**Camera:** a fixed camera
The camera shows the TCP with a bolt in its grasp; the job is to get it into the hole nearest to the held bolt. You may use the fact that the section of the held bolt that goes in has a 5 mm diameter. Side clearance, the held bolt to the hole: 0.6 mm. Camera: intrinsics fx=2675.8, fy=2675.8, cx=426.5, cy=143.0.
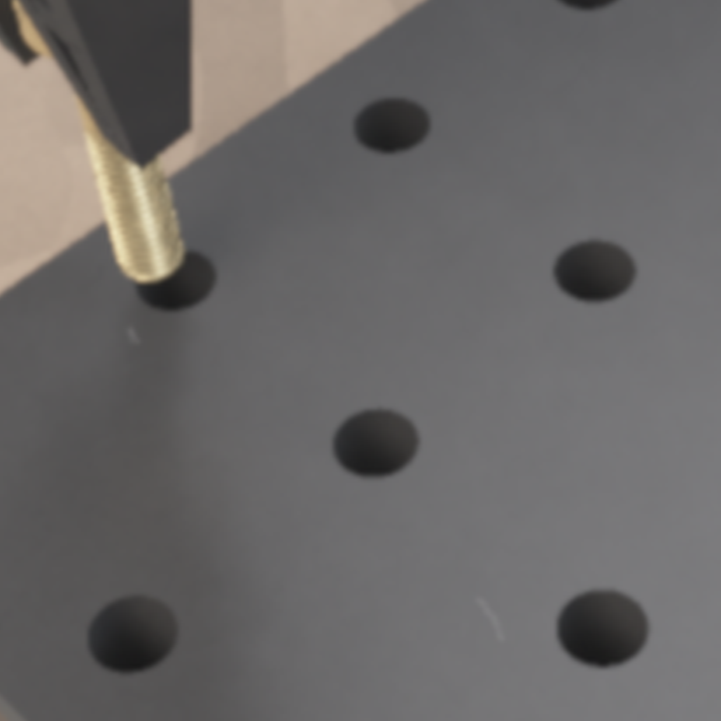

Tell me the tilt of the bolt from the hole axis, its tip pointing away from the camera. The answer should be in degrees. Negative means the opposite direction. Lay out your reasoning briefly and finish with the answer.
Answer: If it were straight, the bolt would be seen about 43° from end-on
It's seen about 42° from end-on
Its top leans 43 - 42 = 1° towards the camera, so its tip points away from the camera
So: +1
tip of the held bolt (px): [151, 256]
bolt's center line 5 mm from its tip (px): [140, 212]
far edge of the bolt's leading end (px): [146, 233]
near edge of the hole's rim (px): [182, 310]
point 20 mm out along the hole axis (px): [139, 95]
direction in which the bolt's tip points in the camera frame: [0.09, 0.68, 0.72]

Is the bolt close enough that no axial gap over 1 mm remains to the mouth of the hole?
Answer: no
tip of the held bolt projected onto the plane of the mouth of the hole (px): [157, 285]
